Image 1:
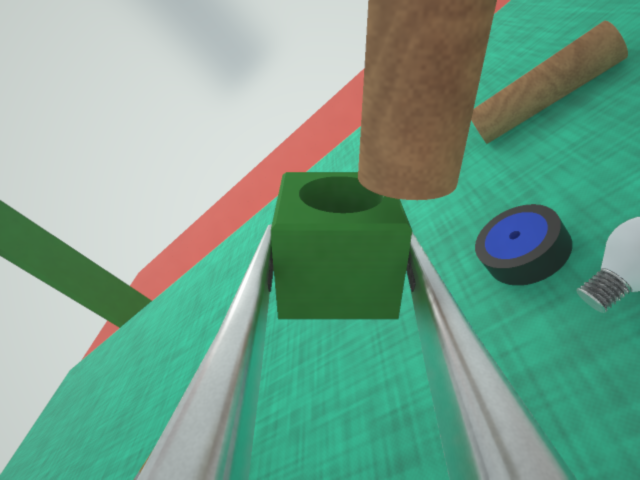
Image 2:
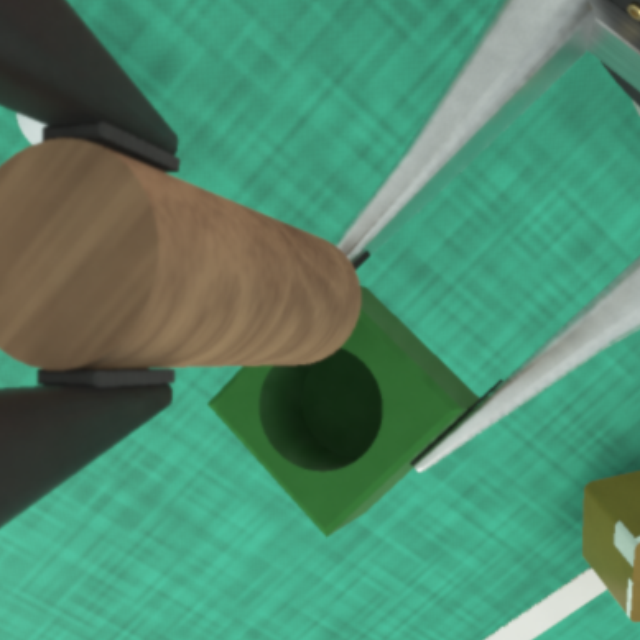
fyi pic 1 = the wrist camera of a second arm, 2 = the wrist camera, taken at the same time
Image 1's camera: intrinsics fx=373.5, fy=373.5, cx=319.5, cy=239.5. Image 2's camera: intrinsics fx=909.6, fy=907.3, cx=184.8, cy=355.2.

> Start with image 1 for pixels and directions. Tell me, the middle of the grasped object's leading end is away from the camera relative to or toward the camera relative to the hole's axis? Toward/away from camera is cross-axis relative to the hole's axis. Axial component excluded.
Toward

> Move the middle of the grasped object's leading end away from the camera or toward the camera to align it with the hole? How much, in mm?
Away, 14.7 mm
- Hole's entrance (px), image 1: (341, 193)
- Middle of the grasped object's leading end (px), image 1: (406, 178)
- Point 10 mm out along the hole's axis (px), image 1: (341, 168)
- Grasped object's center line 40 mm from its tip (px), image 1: (425, 38)
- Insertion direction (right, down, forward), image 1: [0.00, 0.84, 0.54]
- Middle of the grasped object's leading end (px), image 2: (296, 299)
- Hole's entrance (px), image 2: (319, 407)
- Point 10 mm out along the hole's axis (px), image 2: (307, 409)
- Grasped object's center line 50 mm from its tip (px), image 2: (214, 284)
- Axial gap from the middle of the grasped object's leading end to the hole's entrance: 13.7 mm
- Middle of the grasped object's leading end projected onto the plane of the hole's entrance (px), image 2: (313, 302)
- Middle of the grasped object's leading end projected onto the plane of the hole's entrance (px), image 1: (401, 215)
